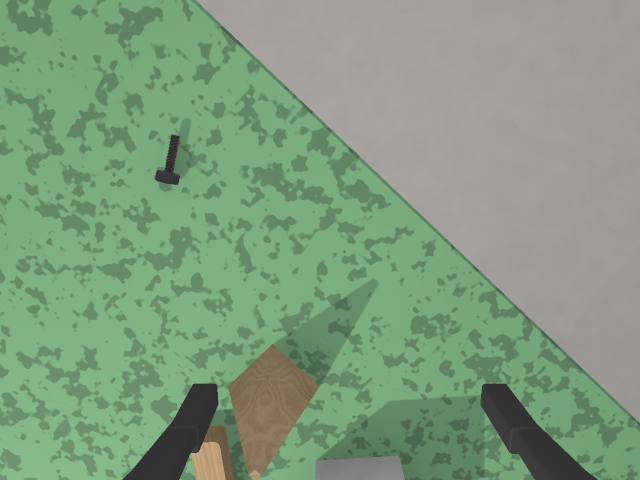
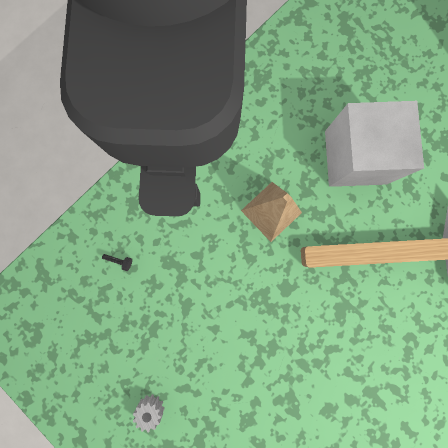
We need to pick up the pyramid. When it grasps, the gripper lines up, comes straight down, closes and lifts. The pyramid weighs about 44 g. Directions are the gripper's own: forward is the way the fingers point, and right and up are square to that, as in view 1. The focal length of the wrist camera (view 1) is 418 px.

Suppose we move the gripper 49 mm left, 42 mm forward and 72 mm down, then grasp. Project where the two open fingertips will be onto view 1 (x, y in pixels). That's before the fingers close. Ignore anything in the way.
(155, 467) and (351, 468)

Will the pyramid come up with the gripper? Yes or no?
Yes
